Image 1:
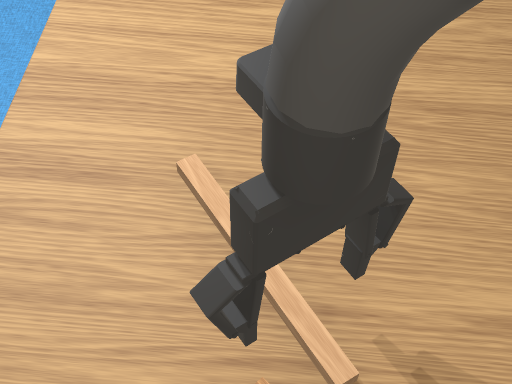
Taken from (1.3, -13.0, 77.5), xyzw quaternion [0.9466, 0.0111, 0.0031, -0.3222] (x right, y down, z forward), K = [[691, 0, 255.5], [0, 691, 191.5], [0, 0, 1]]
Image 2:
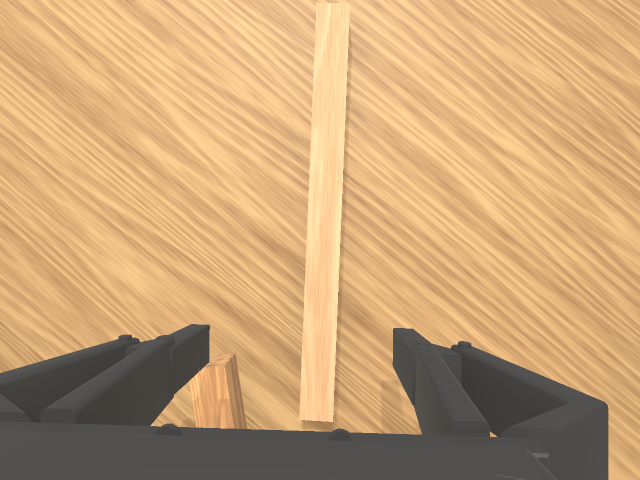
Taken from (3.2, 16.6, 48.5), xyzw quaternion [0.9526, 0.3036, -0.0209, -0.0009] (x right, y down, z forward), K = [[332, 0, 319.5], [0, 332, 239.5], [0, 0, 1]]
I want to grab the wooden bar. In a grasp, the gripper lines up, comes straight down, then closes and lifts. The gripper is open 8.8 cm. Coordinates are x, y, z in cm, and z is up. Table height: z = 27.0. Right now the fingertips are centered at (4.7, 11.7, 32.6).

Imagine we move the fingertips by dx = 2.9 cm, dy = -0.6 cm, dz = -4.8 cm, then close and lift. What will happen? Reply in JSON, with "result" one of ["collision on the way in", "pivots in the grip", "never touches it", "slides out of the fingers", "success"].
{"result": "success"}

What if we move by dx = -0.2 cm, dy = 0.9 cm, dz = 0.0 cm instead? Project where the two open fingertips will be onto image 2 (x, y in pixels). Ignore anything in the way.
(217, 325) and (401, 329)
